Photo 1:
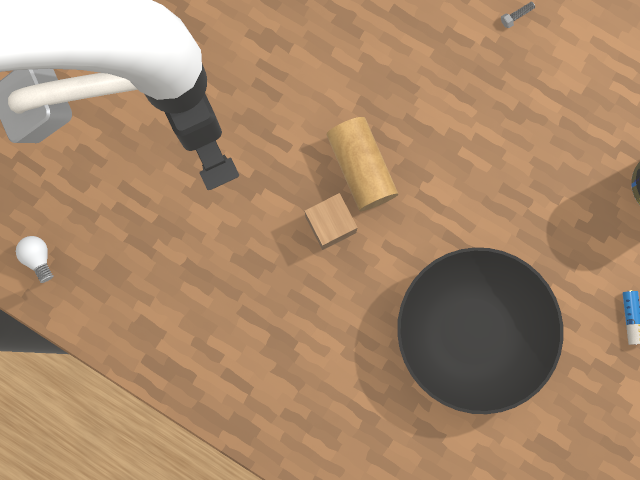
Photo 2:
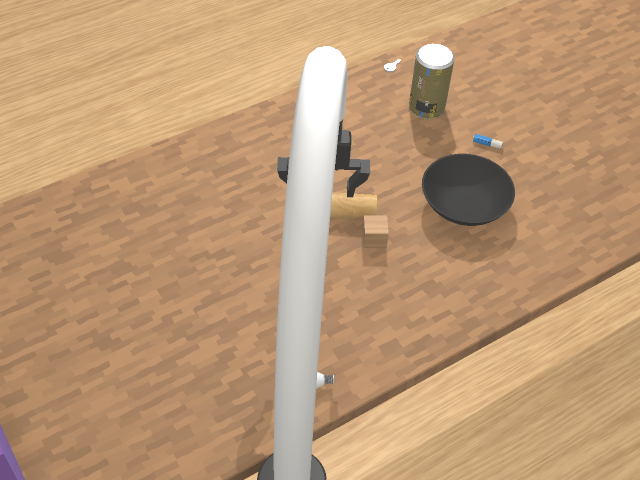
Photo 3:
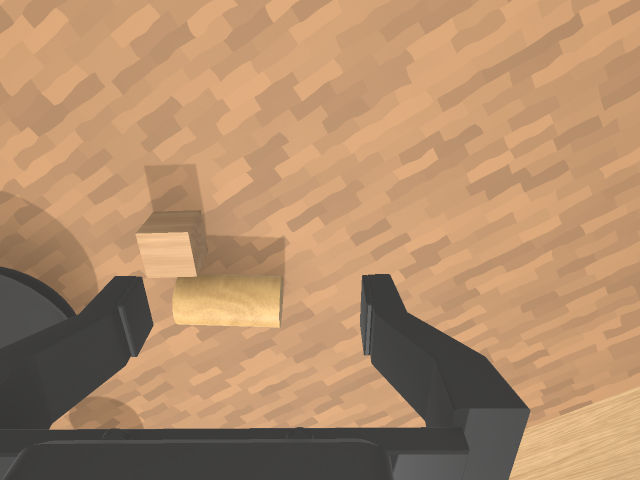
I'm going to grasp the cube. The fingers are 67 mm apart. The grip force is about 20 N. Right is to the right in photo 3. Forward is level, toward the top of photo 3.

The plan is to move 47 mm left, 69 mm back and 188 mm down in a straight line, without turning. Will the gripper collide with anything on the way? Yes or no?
Yes
